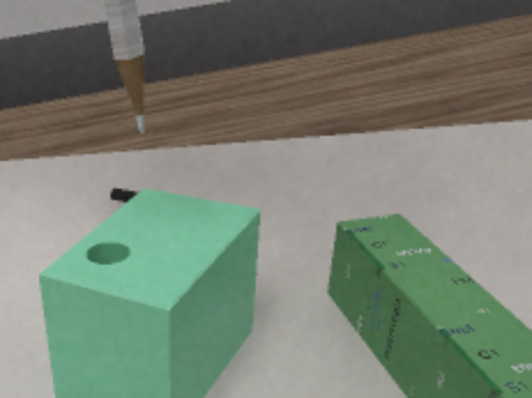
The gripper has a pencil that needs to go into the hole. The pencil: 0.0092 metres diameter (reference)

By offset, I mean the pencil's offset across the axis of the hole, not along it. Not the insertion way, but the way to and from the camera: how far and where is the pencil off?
5.8 mm too far from the camera
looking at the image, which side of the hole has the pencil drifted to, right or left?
right
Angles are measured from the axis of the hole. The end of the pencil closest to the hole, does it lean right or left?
It leans right.
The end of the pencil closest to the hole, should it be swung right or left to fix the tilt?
It should be swung left.
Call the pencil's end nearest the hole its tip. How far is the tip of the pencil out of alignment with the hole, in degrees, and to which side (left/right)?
7 degrees, right
